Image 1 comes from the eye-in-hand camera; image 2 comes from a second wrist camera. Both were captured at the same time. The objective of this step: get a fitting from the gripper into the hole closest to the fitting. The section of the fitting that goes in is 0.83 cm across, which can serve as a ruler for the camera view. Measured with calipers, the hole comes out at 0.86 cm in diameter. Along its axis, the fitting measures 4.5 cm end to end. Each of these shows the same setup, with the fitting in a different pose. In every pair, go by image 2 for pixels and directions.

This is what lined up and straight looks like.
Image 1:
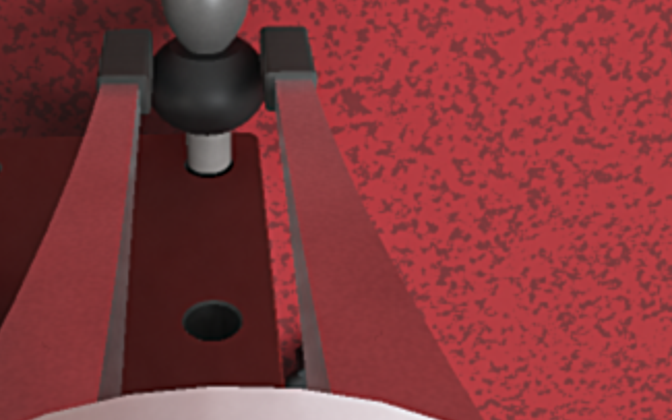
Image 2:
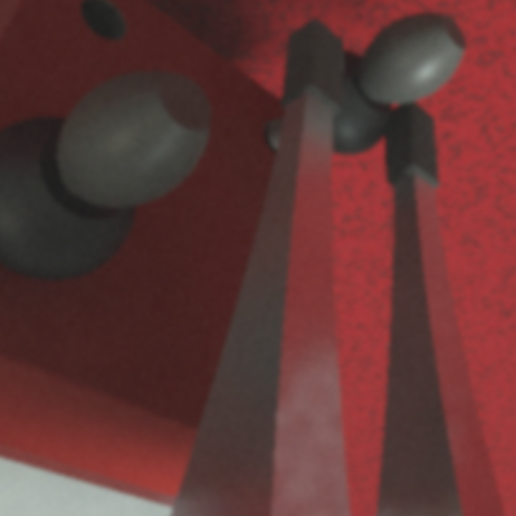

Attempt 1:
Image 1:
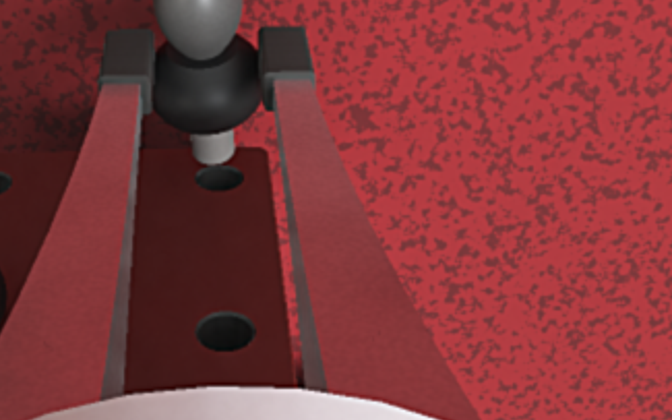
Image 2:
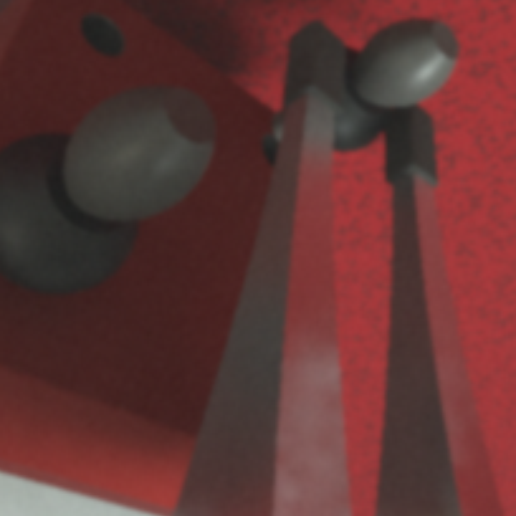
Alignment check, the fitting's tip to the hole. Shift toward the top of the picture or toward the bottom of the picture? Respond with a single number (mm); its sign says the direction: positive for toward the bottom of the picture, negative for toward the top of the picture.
+3.6

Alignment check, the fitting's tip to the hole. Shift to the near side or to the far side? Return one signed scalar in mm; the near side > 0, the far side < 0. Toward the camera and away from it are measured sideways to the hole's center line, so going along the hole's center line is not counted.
+3.4

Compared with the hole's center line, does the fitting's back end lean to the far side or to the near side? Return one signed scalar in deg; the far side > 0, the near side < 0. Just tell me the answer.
-11

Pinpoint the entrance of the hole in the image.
(277, 153)

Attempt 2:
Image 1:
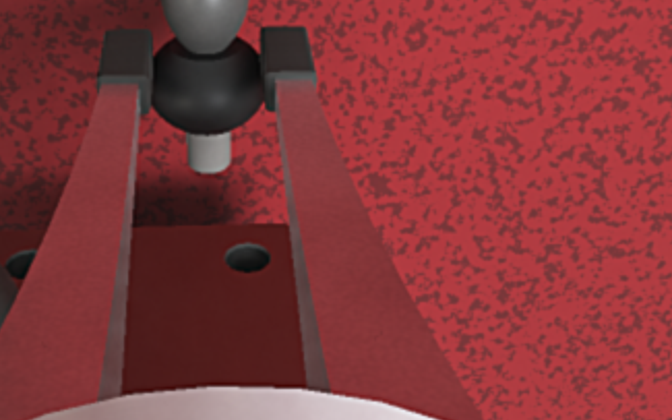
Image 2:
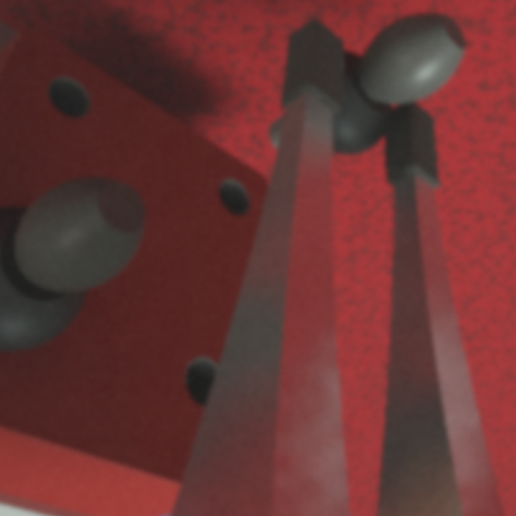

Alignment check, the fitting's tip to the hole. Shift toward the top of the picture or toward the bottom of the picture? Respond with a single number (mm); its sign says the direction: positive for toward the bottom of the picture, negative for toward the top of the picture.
+5.8

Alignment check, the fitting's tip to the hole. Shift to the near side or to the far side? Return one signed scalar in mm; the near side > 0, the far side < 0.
-4.6

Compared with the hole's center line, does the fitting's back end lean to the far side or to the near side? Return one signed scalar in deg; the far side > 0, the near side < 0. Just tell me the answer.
0

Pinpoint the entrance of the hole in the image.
(234, 197)

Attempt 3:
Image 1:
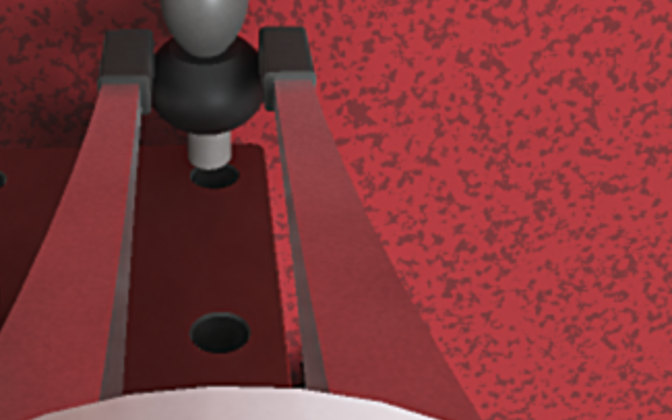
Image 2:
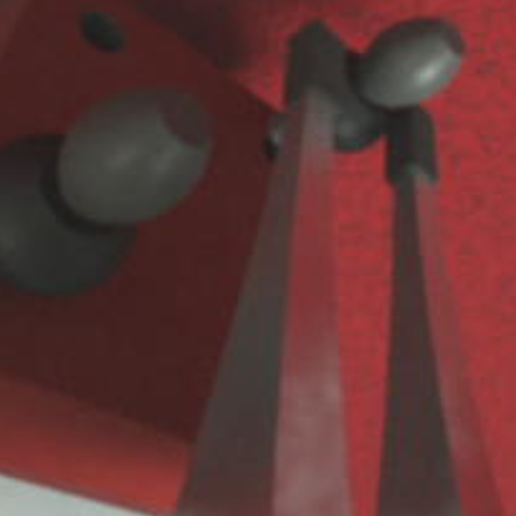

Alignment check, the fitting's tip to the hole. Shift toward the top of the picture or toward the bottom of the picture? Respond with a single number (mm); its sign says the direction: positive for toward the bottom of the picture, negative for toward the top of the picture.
+3.1

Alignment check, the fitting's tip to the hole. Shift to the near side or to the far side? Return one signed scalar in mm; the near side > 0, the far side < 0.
+2.5

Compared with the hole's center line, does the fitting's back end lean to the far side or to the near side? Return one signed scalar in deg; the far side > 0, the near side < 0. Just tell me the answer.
-5

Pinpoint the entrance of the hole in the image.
(278, 152)

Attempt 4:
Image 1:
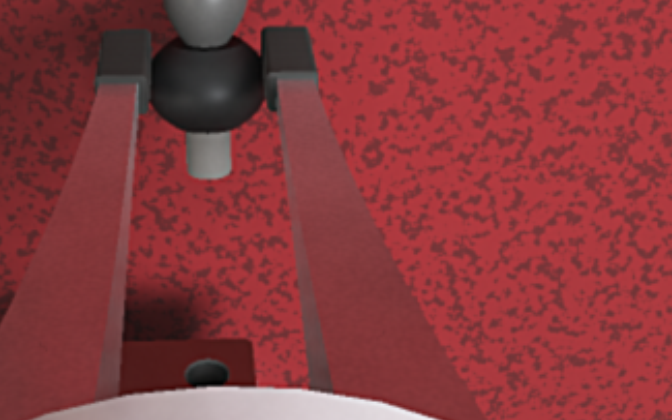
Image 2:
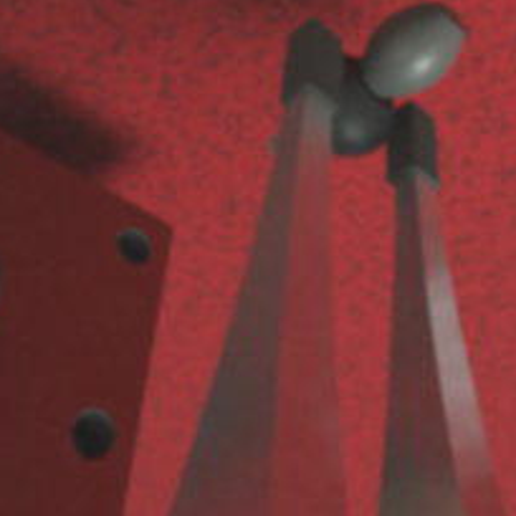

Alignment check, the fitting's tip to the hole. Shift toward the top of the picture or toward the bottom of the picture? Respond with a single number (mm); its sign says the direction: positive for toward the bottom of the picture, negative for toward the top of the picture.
-1.5

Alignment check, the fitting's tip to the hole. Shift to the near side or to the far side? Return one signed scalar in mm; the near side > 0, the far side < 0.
+0.2

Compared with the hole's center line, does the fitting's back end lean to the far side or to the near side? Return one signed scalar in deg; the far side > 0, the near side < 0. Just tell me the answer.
+6

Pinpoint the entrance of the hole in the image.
(134, 246)

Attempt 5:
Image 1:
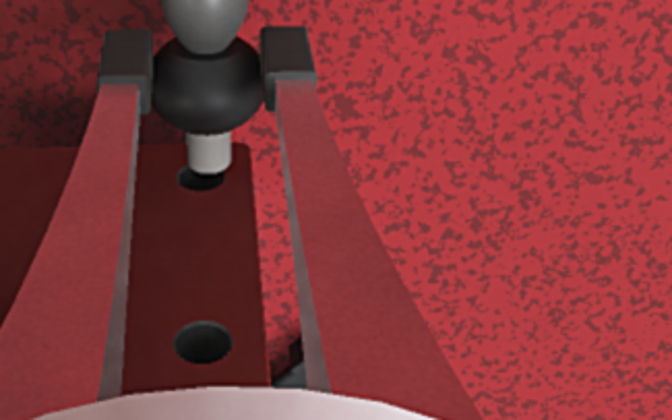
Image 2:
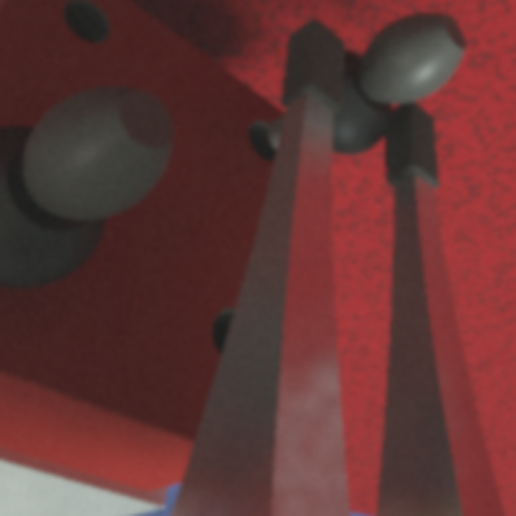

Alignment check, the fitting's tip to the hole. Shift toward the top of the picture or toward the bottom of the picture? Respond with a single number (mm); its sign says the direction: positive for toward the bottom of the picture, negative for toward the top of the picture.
-1.4

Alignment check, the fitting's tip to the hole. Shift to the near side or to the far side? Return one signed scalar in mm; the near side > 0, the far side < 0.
+0.8

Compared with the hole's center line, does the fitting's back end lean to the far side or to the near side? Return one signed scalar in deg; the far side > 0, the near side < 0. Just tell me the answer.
+2

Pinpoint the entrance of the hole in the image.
(265, 141)
